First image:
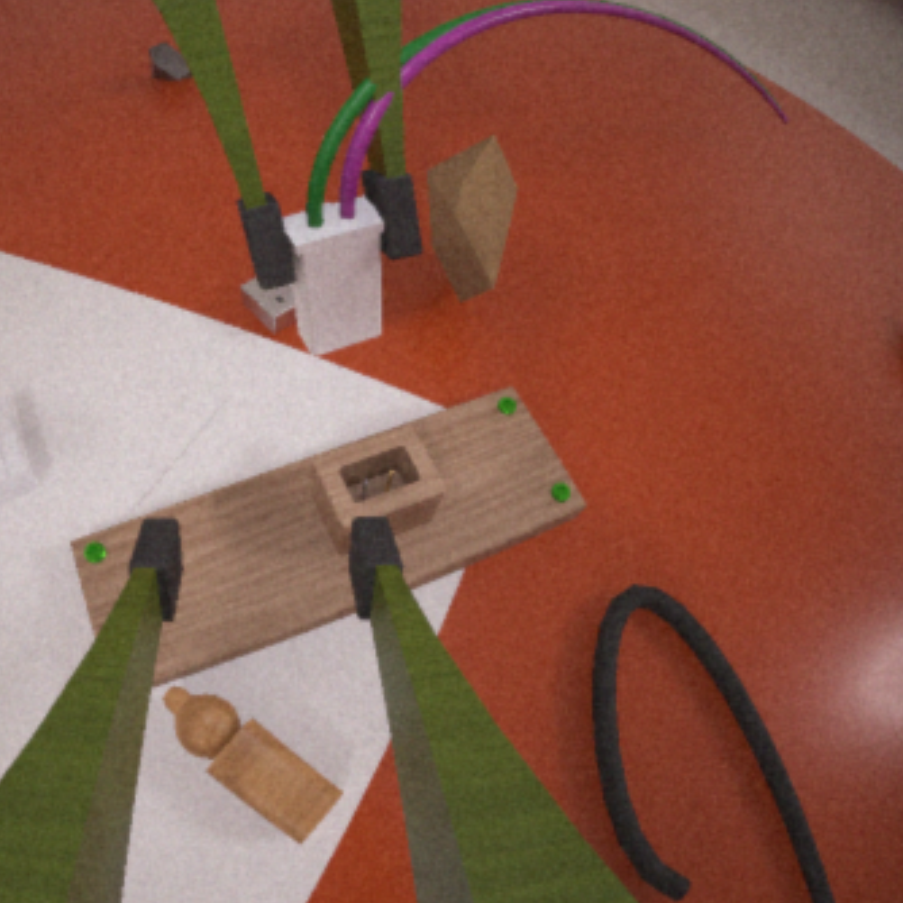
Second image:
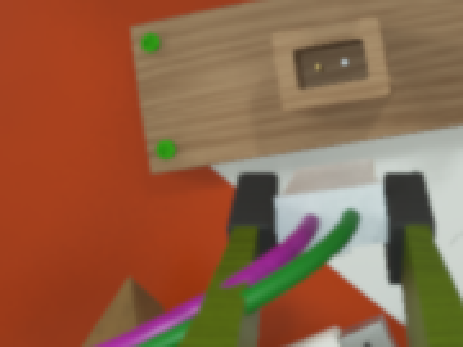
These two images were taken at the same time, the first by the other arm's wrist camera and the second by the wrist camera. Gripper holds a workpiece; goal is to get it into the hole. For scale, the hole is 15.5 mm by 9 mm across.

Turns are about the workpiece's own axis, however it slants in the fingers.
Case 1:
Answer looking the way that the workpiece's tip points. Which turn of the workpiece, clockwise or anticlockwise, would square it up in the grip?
Clockwise
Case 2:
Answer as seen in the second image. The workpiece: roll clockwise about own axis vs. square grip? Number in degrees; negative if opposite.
-8
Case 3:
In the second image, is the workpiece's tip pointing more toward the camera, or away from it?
Away
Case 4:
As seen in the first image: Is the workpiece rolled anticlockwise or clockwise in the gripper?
Anticlockwise
